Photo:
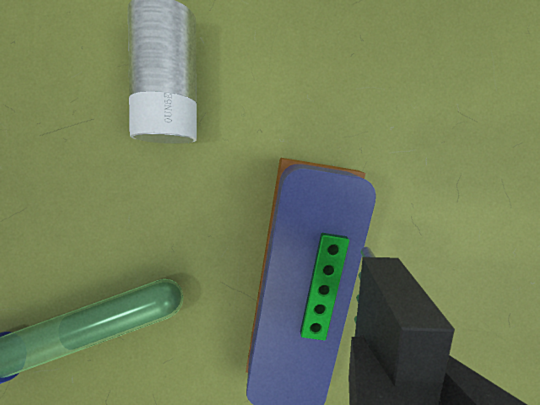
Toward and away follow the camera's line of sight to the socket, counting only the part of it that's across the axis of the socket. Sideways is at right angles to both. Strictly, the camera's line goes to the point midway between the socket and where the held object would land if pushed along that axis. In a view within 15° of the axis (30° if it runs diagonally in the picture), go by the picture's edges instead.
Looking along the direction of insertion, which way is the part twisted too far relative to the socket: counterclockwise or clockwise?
counterclockwise
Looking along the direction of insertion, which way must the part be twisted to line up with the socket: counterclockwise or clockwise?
clockwise
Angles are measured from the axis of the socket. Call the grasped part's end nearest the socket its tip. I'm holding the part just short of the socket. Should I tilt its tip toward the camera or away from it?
Away from the camera.
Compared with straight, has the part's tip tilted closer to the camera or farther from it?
Closer to the camera.
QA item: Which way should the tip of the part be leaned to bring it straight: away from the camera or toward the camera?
The tip should be leaned 2° away from the camera.
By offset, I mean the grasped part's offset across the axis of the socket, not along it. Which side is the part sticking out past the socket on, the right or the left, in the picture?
right
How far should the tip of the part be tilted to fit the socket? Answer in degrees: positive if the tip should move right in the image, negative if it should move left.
-4°
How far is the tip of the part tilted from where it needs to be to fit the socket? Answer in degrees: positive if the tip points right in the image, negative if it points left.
+4°
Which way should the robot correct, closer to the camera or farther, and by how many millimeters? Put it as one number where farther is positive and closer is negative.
+1 mm
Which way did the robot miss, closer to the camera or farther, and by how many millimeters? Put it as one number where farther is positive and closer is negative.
-1 mm
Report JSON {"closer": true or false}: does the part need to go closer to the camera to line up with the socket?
{"closer": false}
